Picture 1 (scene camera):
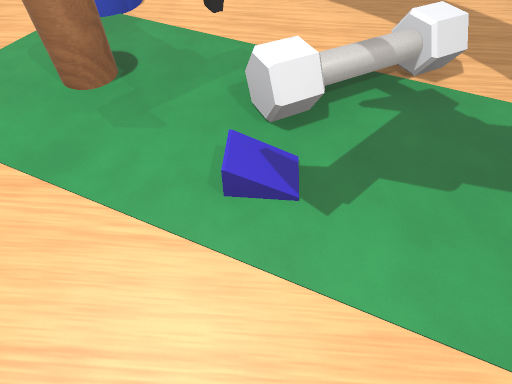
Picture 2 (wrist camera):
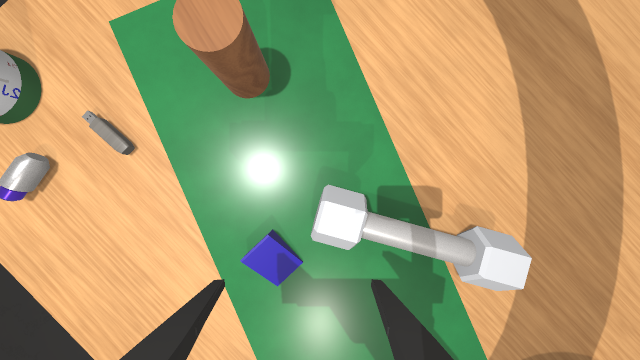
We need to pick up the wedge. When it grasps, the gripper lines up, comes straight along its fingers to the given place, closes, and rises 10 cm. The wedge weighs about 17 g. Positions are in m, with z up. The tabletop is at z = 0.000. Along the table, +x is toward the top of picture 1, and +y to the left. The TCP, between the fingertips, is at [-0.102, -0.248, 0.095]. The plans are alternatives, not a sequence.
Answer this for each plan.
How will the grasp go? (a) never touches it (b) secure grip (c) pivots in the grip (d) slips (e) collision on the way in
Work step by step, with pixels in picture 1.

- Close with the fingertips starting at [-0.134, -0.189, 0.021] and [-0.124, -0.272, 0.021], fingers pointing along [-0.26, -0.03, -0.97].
Open fingertips: [178, 149] and [320, 139]
Their height above the table: 0.021 m
Way in: clear.
The fingers overlap it by 0.002 m from their tips.
They meet a corner or a slope.
That's too steep for friction to hold.
Answer: d

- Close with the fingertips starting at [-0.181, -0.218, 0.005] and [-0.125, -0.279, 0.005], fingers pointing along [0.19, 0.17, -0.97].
Open fingertips: [224, 236] and [327, 160]
Their height above the table: 0.005 m
Way in: clear.
The fingers overlap it by 0.004 m from their tips.
They meet a corner or a slope.
That's too steep for friction to hold.
Answer: d
